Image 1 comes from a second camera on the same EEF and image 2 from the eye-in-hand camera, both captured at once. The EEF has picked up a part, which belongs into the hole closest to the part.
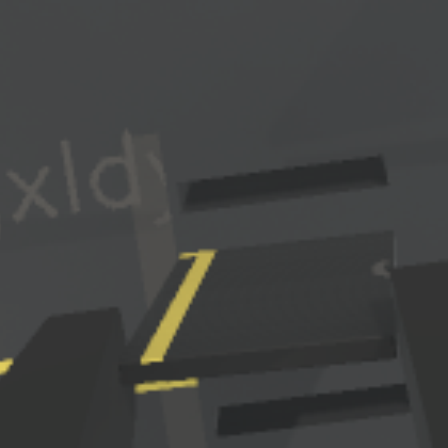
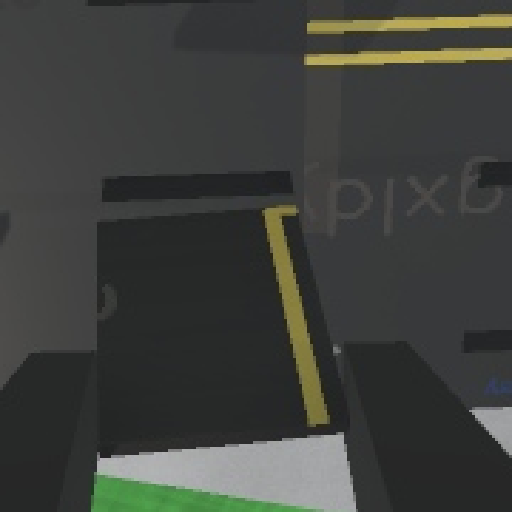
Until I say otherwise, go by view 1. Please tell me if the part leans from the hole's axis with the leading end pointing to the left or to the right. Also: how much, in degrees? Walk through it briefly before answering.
Leading end at [287, 250]
30 mm back along its center line: [257, 352]
If it were straight, that would be at [282, 375]
The difference has a component of 26.3 px to the left
At about 11.53 px/mm, that's 26.3 / 11.53 = 2.3 mm
Its rear end leans asin(2.3 / 30) = 4° that way, so its leading end points to the right
Answer: 4° right

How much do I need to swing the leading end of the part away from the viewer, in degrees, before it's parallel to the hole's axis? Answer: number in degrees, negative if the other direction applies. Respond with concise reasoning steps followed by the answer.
If it were straight, the part would be seen about 20° from end-on
It's seen about 17° from end-on
Its rear end leans 20 - 17 = 3° toward the viewer, so its leading end points away from the viewer
Answer: -3

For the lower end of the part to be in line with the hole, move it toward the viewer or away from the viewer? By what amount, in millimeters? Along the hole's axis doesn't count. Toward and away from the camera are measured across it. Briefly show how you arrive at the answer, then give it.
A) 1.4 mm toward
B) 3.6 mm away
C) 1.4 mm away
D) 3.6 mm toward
View 1: leading end at [287, 250], hole at [282, 184]
View 2: leading end at [196, 219], hole at [197, 186]
Let g be the gap along the axis, d the offset away from view 1's camera, and s the offset to the right in view 1
s ≈ 1.0 mm
In view 1 it looks 7.2 mm out along the axis: 0.3 g + 0.96 d - 0.01 s = 7.2
In view 2 it looks 3.9 mm out along the axis: 0.56 g - 0.81 d - 0.17 s = 3.9
Solving: g = 12.5 mm, d = 3.6 mm
Answer: D
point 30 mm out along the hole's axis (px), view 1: [276, 278]
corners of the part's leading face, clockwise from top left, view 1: [181, 253], [393, 229], [395, 248], [184, 271]
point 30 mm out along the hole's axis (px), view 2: [204, 344]
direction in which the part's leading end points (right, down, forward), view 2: [-0.11, -0.47, 0.87]
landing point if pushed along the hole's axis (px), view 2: [194, 162]
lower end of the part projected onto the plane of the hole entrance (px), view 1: [289, 214]

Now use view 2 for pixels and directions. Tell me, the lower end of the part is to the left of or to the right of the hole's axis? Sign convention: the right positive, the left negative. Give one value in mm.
-0.3
